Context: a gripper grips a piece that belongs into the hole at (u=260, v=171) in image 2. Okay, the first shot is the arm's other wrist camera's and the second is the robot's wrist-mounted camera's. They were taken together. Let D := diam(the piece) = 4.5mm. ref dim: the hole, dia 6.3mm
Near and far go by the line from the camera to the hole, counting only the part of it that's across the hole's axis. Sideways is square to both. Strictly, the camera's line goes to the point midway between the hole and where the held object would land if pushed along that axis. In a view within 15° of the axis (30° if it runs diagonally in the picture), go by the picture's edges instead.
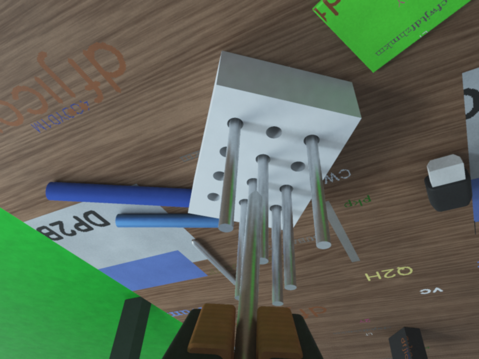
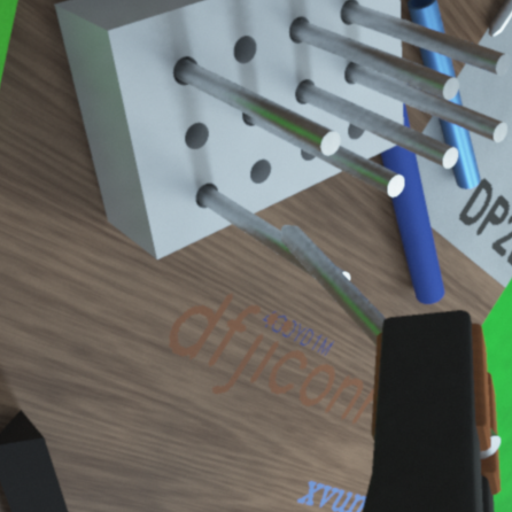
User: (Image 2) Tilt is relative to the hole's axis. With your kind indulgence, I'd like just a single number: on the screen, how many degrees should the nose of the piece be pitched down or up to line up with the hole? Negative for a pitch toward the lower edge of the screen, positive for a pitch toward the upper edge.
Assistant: -10.1°

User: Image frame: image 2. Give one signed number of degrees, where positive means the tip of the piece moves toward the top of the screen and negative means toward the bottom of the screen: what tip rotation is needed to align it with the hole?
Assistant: -10.1

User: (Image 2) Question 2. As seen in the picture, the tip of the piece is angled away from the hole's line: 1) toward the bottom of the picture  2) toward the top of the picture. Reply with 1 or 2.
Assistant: 2

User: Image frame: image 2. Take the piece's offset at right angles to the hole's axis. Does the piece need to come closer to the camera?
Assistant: No.

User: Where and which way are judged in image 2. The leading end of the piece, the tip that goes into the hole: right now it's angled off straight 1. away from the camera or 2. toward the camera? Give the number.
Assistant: 1

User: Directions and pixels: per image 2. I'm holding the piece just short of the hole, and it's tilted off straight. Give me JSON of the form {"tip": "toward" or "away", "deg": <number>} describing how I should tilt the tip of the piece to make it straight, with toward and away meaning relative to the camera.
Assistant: {"tip": "toward", "deg": 4.1}
